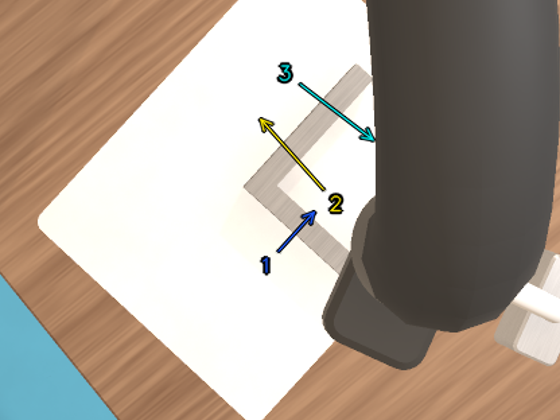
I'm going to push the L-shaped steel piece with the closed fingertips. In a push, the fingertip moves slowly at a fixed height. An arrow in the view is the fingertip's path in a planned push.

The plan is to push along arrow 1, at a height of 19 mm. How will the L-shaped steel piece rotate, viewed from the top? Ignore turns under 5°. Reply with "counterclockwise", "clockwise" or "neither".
counterclockwise
